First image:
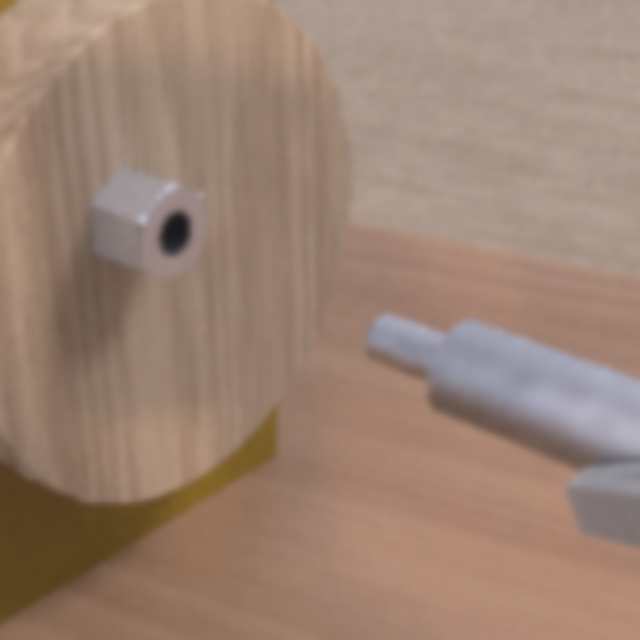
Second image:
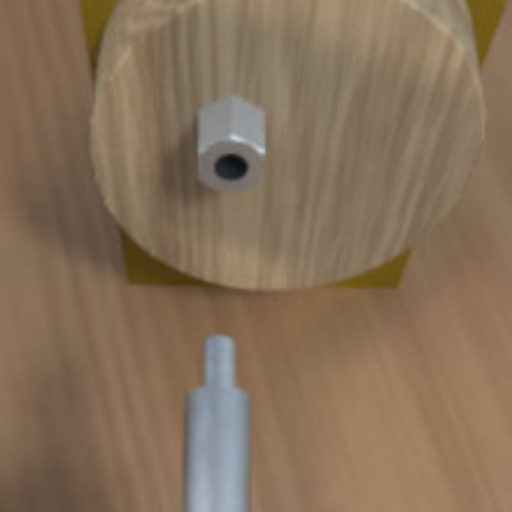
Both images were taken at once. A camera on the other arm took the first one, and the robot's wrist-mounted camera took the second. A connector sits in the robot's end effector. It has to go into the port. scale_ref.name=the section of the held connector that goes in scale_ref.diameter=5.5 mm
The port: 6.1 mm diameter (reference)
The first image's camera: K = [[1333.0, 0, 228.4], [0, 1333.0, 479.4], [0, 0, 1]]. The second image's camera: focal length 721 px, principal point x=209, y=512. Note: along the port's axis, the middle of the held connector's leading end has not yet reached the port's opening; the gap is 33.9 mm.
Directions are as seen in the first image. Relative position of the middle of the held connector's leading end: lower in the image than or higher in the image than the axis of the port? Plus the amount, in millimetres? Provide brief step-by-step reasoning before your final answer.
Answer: Leading end at x=375, y=335, port at x=175, y=233
Gap along the axis ≈ 33.9 mm
Pushed straight in, it lands at x=166, y=254
Its miss has a component of 22.3 px down in the image
Scale that way ≈ 7.96 px/mm
Offset = 22.3 / 7.96 = 2.8 mm
Answer: 2.8 mm lower
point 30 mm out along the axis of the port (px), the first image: x=358, y=302
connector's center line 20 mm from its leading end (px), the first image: x=527, y=394
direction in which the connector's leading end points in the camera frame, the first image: [-0.72, -0.37, 0.59]
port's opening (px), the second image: x=231, y=167
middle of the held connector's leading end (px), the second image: x=219, y=341
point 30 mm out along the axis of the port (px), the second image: x=229, y=312
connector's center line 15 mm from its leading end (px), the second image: x=217, y=424
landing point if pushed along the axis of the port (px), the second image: x=221, y=177
